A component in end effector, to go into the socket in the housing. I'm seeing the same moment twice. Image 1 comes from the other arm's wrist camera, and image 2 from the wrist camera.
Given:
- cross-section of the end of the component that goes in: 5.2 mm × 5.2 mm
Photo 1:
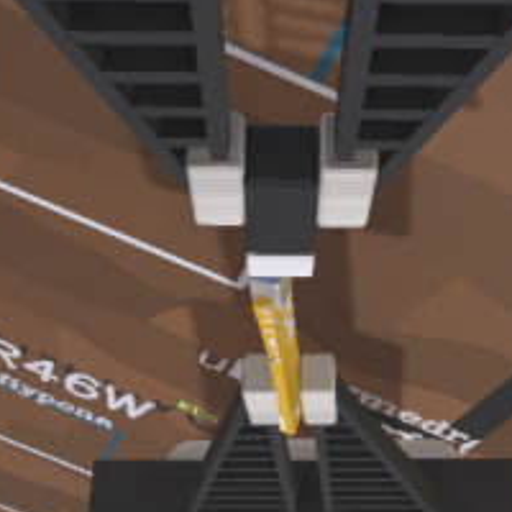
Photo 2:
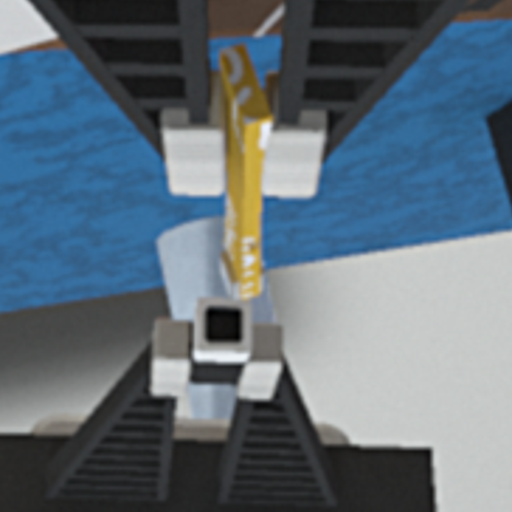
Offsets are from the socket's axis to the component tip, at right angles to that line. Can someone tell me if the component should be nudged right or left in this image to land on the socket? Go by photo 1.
It should be nudged right.

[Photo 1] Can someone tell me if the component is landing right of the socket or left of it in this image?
It's landing left of it.

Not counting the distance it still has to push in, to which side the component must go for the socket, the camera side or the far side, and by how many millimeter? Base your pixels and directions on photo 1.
To the camera side, 3.5 mm.

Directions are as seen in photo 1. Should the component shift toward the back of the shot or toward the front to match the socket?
Toward the front

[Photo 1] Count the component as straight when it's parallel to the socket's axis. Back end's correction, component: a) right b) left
b

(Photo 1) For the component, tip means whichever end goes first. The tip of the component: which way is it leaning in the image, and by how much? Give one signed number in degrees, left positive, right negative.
5°

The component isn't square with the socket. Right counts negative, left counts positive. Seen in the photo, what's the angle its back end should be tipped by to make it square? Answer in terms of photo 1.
5°
